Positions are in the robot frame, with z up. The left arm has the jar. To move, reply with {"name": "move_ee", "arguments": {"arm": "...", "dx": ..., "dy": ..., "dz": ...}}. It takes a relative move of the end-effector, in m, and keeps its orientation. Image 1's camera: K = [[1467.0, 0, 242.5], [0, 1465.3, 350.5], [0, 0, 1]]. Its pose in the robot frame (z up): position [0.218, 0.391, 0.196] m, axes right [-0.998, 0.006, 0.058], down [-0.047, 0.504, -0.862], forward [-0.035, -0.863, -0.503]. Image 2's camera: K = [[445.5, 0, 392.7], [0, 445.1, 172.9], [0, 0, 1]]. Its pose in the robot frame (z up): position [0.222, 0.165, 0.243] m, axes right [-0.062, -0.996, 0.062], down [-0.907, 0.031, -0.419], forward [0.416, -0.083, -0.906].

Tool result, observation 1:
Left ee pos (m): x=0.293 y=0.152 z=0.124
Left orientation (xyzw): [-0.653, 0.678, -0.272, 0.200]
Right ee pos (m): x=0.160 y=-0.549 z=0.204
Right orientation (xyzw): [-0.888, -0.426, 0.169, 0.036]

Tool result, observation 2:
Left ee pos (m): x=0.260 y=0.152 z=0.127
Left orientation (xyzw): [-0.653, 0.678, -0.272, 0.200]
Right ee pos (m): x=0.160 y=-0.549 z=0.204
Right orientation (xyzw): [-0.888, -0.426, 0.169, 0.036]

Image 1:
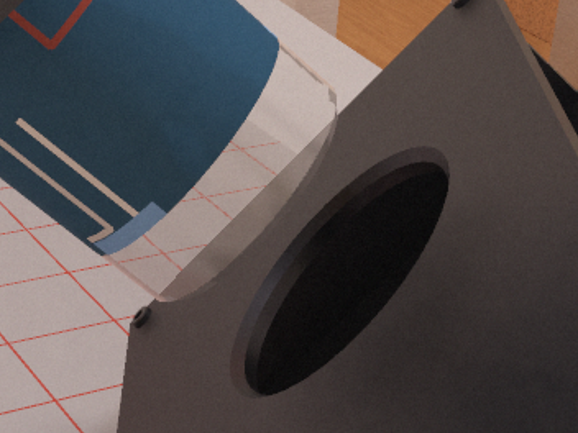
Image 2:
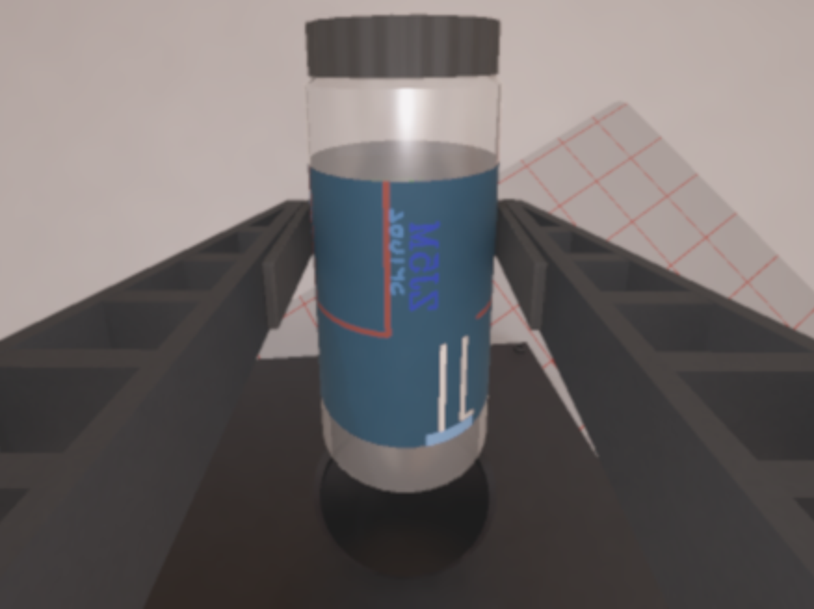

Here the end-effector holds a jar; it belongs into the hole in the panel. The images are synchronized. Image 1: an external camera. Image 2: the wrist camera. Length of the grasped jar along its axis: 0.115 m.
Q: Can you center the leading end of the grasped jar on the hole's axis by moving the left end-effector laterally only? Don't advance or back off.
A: {"name": "move_ee", "arguments": {"arm": "left", "dx": 0.000, "dy": 0.000, "dz": 0.000}}

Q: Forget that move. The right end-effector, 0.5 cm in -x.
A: {"name": "move_ee", "arguments": {"arm": "right", "dx": -0.005, "dy": 0.000, "dz": 0.000}}

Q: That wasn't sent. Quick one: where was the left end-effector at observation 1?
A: x=0.293 y=0.152 z=0.124
